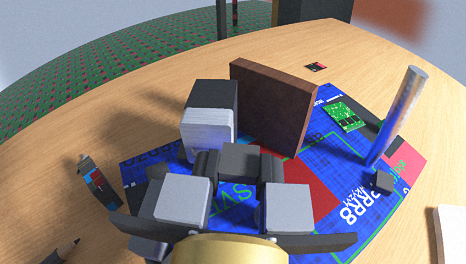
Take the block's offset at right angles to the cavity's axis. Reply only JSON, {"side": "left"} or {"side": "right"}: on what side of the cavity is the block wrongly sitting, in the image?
{"side": "right"}
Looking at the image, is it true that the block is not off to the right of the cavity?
No
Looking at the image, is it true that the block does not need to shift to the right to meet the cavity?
Yes
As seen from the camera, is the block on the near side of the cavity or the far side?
near
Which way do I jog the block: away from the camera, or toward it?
away
